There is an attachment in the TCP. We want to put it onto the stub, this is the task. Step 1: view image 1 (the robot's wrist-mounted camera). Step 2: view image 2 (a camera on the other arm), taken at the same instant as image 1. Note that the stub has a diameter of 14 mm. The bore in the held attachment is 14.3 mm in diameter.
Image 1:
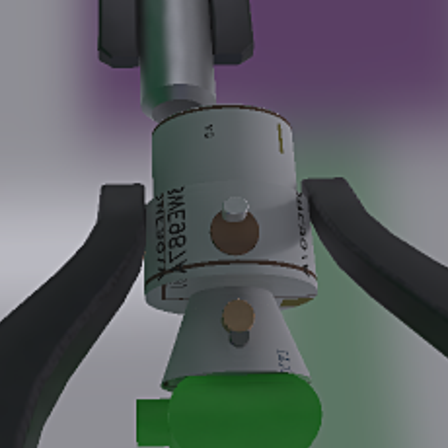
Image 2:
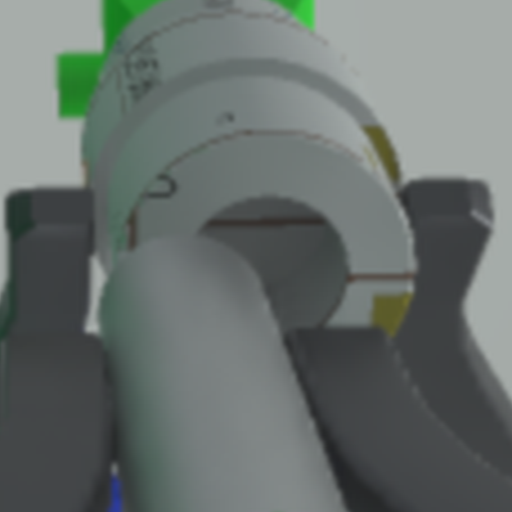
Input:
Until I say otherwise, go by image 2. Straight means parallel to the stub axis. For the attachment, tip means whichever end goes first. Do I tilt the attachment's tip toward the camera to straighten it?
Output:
Yes.
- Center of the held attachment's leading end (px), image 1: (221, 133)
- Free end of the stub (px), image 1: (178, 113)
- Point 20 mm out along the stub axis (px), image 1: (183, 213)
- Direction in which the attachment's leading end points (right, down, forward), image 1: [-0.02, -0.89, 0.46]
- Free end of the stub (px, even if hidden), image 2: (179, 307)
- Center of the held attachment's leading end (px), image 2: (265, 273)
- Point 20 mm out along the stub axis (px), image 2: (162, 237)
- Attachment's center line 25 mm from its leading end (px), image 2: (233, 166)
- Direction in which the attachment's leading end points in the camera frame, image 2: [0.02, 0.32, -0.95]
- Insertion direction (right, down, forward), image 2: [0.01, 0.21, -0.98]
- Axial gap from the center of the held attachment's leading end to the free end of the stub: 3.5 mm
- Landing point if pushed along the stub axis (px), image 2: (270, 286)
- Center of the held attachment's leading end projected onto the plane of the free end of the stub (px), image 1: (219, 117)

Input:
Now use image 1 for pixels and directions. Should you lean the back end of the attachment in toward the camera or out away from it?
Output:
toward

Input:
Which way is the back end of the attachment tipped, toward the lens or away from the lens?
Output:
Away from the lens

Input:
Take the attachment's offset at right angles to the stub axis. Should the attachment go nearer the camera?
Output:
Yes

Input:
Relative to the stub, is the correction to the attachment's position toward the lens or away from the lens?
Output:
Toward the lens
